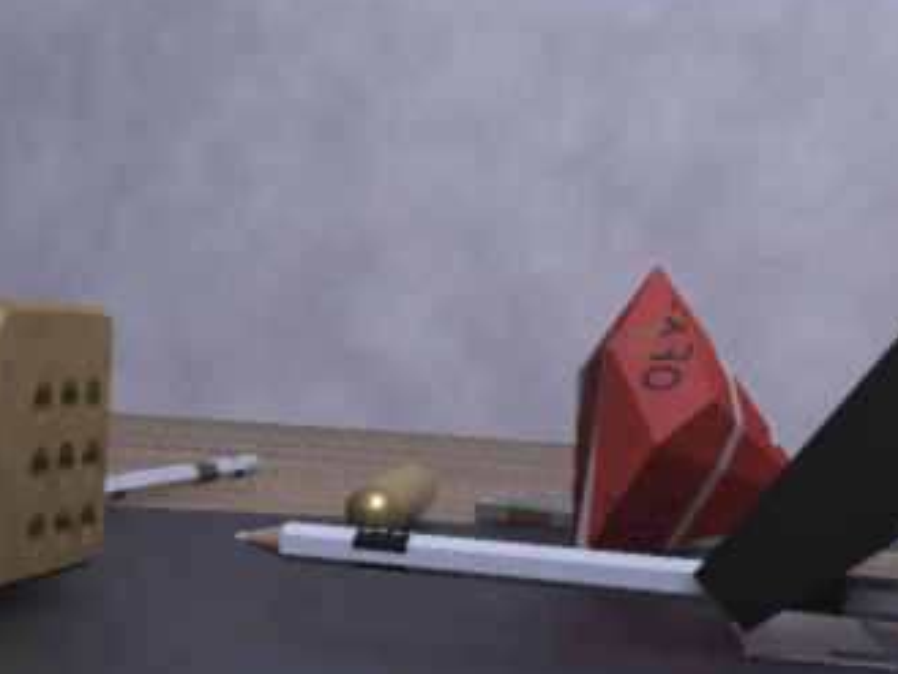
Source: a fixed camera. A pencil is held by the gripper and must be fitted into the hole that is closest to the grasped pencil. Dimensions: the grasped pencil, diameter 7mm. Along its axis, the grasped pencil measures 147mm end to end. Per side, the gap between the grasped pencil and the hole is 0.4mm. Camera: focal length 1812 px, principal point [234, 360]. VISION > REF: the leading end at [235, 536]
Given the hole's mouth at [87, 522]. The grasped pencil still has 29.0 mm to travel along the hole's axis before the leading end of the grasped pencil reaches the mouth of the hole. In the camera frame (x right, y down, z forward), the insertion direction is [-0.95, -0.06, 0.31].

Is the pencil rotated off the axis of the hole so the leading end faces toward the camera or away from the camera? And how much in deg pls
away, 4 degrees
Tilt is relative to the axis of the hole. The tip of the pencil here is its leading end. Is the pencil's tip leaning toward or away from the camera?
It's leaning away from the camera.
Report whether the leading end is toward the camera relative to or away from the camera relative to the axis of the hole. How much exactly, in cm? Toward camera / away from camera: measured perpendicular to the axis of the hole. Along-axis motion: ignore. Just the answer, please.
away, 0.08 cm
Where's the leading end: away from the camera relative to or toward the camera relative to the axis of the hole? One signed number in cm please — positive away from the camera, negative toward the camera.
0.08
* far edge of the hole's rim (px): [94, 522]
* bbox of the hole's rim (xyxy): [79, 501, 95, 542]
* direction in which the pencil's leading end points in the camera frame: [-0.93, -0.05, 0.37]
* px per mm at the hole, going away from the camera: 2.0
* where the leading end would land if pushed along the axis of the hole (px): [88, 523]
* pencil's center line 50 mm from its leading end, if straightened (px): [508, 561]
